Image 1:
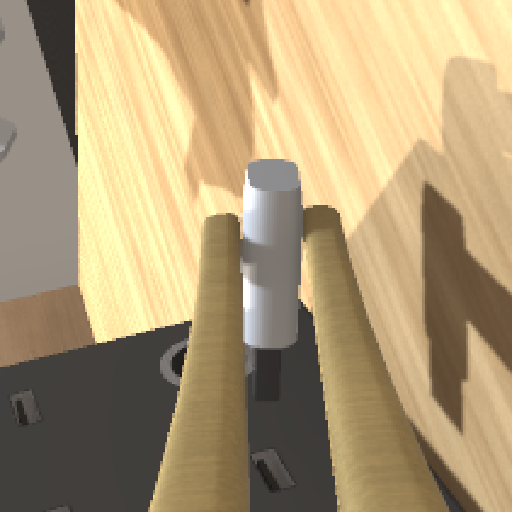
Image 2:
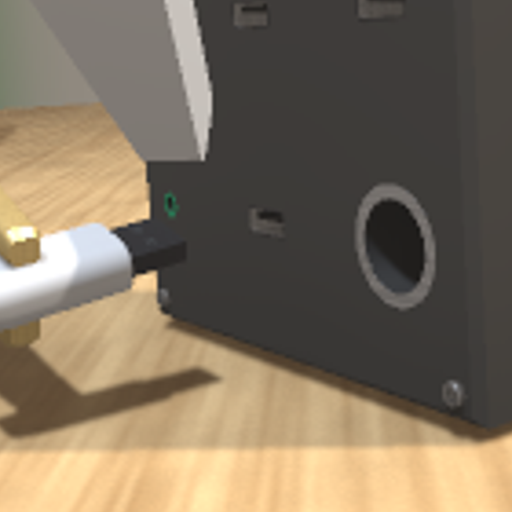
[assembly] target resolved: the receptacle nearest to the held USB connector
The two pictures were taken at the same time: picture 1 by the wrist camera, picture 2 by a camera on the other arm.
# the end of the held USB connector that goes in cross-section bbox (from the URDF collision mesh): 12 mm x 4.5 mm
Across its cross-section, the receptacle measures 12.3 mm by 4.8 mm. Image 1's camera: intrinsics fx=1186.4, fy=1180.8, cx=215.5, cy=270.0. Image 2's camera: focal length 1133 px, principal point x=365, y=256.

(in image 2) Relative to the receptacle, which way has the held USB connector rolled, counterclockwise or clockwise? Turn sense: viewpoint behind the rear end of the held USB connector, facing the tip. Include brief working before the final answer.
Across its tip, its midline runs from x=170, y=227 to x=171, y=248
Matched to the receptacle, that would run from x=168, y=226 to x=173, y=249
So it's rolled about 18° clockwise
Answer: Clockwise
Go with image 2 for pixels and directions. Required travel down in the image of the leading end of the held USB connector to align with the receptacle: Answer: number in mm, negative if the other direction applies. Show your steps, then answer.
Tip at x=171, y=238, receptacle at x=266, y=222
Gap along the axis ≈ 20.8 mm
Pushed straight in, it lands at x=263, y=221
Its miss has a component of 1.3 px up in the image
Scale that way ≈ 4.97 px/mm
Offset = 1.3 / 4.97 = 0.3 mm
Answer: 0.3
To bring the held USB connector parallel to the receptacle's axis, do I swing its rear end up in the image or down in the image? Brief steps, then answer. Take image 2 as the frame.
Tip at x=171, y=238
30 mm back along its center line: x=21, y=283
If it were straight, that would be at x=18, y=264
The difference has a component of 18.7 px down in the image
At about 5.68 px/mm, that's 18.7 / 5.68 = 3.3 mm
Its rear end leans asin(3.3 / 30) = 6° that way, so its tip points up in the image
Answer: Up
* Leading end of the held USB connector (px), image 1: x=265, y=384
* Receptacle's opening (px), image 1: x=272, y=469
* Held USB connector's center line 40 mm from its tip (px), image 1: x=273, y=182
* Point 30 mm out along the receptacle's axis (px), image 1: x=260, y=338
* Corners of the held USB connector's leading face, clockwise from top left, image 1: x=252, y=366, x=276, y=366, x=279, y=402, x=254, y=402
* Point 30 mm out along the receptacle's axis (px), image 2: x=129, y=246
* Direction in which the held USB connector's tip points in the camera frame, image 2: [0.78, -0.27, 0.56]
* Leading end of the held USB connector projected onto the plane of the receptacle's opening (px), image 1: x=274, y=473
